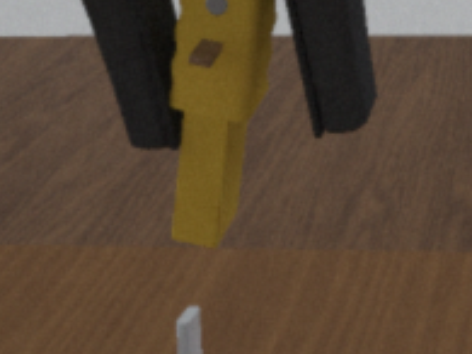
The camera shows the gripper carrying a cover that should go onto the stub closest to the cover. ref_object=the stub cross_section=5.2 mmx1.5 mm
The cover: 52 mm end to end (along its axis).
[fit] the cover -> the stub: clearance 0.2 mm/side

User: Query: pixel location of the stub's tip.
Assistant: (187, 314)
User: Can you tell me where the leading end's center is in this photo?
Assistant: (204, 226)
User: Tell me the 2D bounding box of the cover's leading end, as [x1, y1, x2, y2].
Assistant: [170, 202, 237, 251]
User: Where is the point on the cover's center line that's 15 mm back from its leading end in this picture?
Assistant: (216, 115)
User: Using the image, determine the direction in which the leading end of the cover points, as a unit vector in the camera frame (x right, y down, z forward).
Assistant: [-0.13, 0.93, 0.33]
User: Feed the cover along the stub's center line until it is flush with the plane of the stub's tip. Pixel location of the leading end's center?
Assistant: (208, 299)
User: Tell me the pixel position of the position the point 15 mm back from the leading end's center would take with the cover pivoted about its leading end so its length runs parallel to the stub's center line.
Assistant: (198, 105)
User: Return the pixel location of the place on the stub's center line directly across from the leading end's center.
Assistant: (183, 239)
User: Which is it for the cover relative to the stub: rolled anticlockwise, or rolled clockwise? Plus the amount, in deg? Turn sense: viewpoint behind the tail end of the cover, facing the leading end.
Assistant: anticlockwise, 1 degree
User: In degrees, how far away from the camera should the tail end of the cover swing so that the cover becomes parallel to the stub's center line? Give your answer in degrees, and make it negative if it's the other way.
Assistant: +13
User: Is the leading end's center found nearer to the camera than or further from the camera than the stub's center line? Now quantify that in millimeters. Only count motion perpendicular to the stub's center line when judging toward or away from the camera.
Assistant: further, 4.1 mm
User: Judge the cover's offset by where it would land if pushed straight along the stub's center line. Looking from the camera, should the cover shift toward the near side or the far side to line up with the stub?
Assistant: Near side
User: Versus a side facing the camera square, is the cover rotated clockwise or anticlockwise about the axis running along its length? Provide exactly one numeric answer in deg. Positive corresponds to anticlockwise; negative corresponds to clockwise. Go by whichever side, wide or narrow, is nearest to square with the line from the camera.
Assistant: -14
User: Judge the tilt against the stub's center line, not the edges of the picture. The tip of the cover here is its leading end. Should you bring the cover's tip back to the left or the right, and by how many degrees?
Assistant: The right, 8°
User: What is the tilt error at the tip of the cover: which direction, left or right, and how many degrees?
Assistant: Left, 8°
